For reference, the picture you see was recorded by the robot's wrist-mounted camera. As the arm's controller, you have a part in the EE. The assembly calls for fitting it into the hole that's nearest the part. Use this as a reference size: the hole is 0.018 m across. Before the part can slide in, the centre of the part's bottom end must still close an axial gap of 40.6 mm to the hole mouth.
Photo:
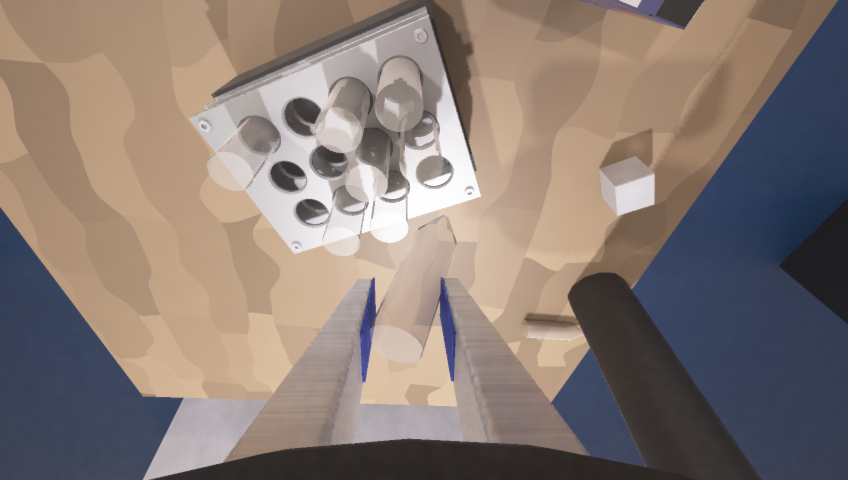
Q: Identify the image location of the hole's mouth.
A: [434, 172]
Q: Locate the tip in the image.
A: [444, 219]
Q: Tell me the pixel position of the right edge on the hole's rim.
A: [452, 170]
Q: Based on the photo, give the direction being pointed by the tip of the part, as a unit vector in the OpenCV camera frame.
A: [0.29, -0.61, 0.74]
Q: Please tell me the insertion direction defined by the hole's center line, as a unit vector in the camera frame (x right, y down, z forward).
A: [-0.02, -0.63, 0.78]
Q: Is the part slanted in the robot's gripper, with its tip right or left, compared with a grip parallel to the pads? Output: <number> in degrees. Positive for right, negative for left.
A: 18
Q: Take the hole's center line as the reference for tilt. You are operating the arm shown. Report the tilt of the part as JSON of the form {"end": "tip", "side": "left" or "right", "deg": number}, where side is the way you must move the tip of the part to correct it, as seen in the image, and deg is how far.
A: {"end": "tip", "side": "left", "deg": 18}
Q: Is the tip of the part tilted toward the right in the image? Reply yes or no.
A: yes
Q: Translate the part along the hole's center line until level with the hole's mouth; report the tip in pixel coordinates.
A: [437, 173]
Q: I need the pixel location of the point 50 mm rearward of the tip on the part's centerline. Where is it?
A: [408, 308]
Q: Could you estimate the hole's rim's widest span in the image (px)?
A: 35 px
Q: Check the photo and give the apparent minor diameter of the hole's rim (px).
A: 31 px
